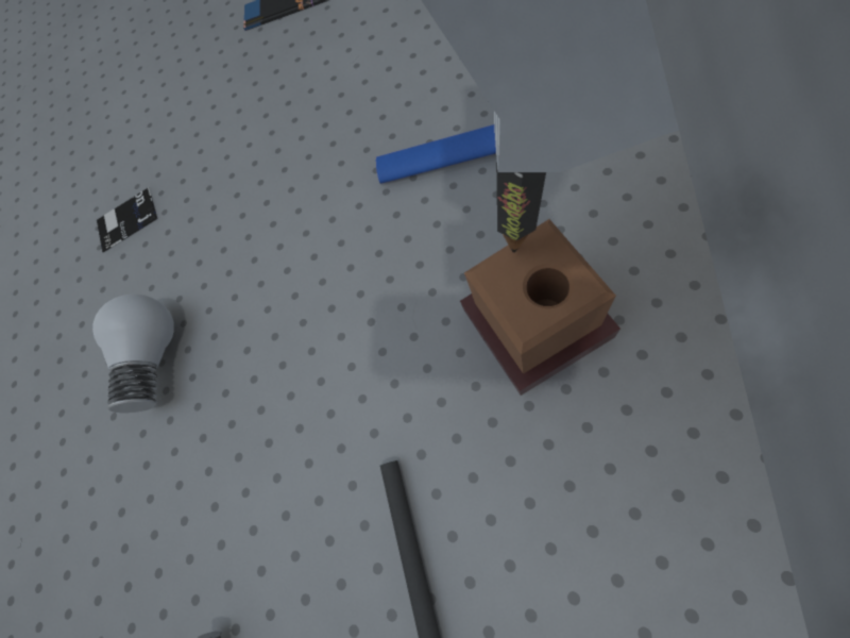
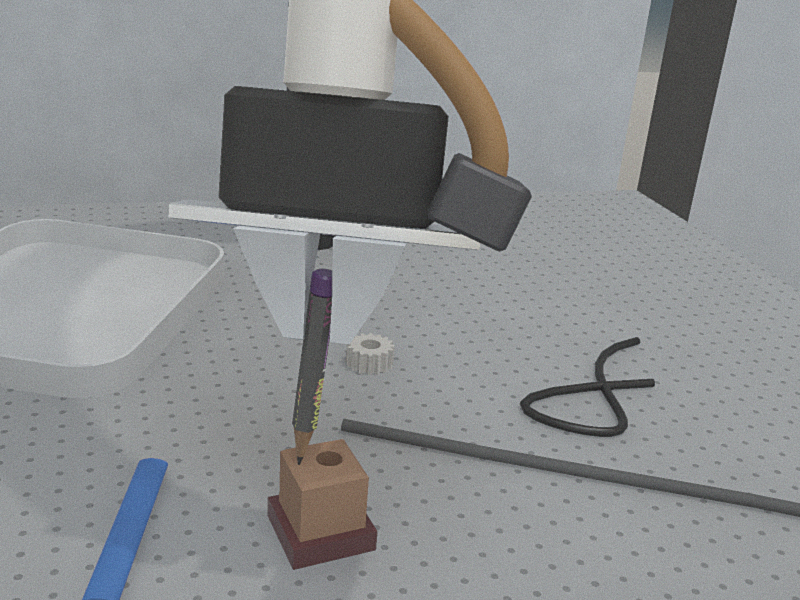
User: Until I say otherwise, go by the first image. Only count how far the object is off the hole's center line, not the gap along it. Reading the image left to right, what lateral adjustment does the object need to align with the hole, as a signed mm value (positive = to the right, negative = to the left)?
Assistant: +9.3 mm

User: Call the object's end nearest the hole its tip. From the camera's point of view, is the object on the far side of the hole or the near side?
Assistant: The far side

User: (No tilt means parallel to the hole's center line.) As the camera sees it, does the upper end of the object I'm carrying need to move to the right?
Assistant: No

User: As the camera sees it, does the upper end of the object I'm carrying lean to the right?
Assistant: Yes

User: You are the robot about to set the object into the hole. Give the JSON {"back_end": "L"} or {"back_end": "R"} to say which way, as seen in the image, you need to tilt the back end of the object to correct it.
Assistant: {"back_end": "L"}

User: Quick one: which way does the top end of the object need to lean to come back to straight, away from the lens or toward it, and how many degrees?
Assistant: Away from the lens, 4°
